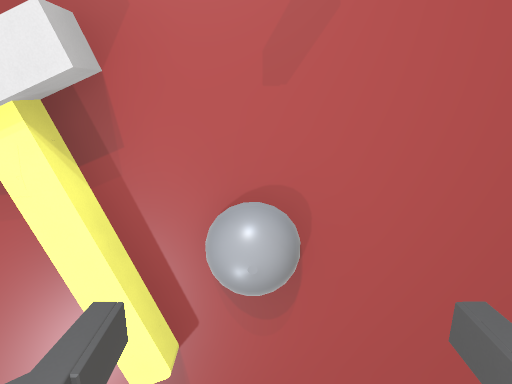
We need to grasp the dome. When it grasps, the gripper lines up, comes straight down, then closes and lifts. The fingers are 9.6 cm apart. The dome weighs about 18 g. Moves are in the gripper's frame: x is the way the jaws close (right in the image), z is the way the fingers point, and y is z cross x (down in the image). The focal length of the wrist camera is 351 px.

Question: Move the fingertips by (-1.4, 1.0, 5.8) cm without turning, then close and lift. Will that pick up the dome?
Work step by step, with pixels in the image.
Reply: Open fingertips: (142, 261) and (349, 261)
Their height above the table: 1.7 cm
Way in: clear.
The fingers overlap it by 0.7 cm from their tips.
They meet a corner or a slope.
That's too steep for friction to hold.
Answer: No.
